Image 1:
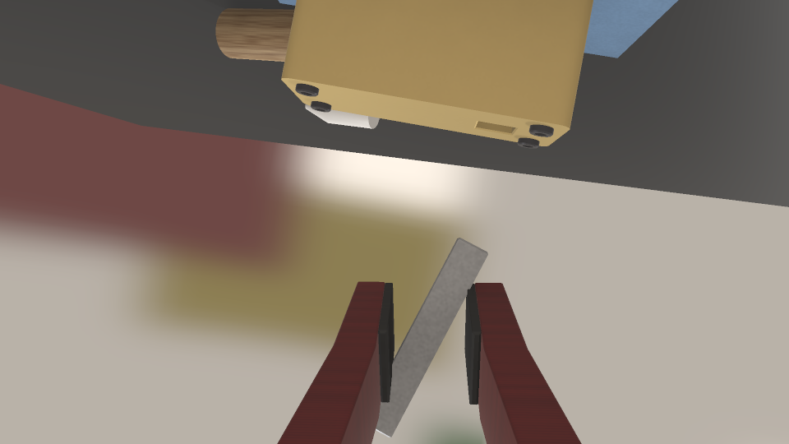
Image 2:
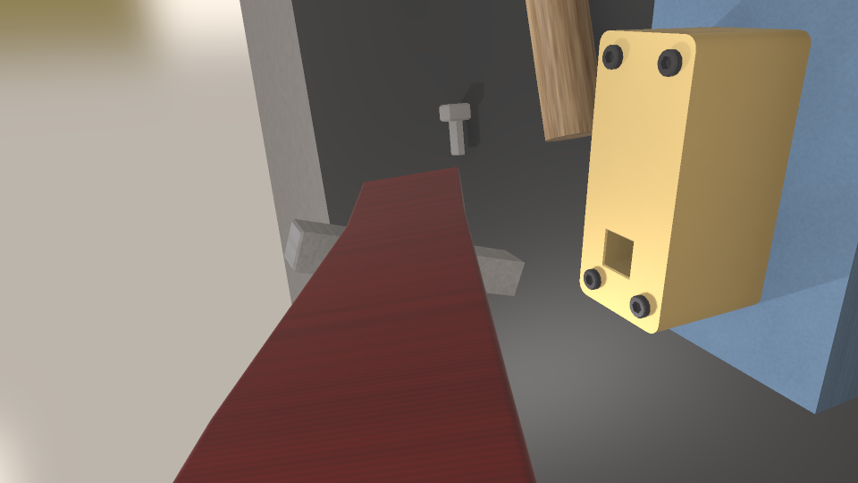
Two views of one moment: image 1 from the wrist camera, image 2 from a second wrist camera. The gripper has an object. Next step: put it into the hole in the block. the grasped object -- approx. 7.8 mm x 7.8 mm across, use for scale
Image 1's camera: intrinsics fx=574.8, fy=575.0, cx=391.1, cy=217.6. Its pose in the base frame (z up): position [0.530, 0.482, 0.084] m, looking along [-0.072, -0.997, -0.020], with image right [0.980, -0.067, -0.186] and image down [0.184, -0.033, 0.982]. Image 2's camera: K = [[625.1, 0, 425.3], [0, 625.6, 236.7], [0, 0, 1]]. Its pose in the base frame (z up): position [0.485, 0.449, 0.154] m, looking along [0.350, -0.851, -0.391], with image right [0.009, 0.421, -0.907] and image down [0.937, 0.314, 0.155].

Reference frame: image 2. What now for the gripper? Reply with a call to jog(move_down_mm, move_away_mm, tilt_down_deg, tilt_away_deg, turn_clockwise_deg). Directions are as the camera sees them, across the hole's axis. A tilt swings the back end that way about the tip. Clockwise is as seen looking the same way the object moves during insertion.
jog(0.7, -1.3, 15, 7, 0)
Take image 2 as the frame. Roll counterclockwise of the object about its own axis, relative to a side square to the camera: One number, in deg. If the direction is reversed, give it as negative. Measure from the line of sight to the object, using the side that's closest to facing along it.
-17.0
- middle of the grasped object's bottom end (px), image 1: [473, 244]
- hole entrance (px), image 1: [495, 128]
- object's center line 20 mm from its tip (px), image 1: [434, 317]
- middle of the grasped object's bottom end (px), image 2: [511, 272]
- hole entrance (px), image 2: [617, 253]
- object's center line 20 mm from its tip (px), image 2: [432, 262]
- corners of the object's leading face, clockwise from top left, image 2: [507, 253], [524, 263], [515, 293], [499, 281]
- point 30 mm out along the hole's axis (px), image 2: [508, 276]
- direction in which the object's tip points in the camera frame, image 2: [0.87, 0.13, 0.47]
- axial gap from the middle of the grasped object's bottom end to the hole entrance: 28 mm
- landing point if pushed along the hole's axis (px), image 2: [613, 251]
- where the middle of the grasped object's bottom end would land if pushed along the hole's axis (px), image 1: [494, 129]
